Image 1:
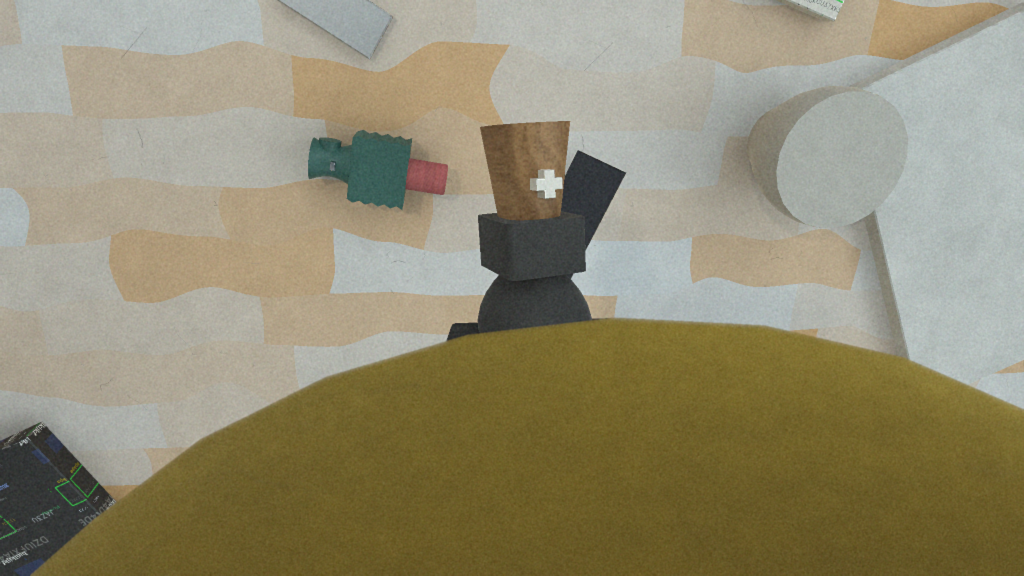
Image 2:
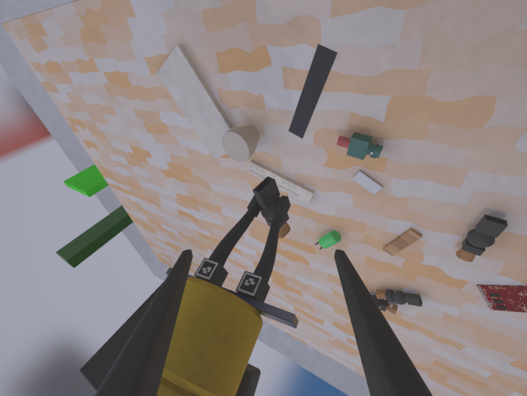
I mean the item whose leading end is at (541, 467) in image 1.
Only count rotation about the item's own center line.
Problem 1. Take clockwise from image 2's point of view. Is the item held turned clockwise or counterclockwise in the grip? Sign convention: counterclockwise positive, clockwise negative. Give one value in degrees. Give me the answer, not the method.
-20
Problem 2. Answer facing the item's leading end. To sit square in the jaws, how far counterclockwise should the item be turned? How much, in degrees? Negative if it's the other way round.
20
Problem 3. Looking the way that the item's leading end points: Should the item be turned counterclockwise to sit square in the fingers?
no
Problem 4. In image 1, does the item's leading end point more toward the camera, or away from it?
away
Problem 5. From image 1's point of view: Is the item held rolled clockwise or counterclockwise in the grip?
counterclockwise
